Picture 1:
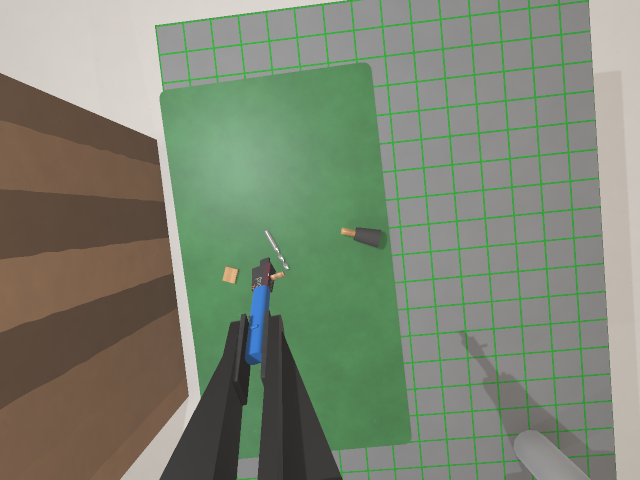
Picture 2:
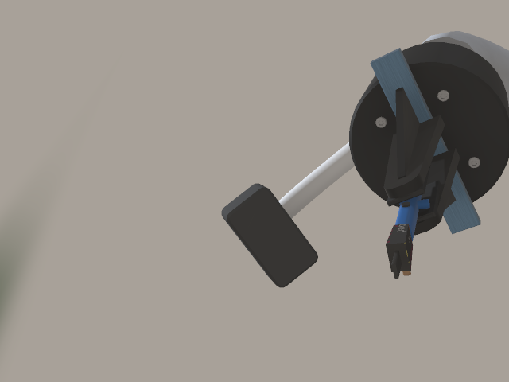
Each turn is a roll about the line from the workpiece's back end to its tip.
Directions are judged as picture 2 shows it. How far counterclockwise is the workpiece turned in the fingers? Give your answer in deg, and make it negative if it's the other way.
-14.1

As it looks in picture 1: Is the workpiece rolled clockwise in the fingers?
no
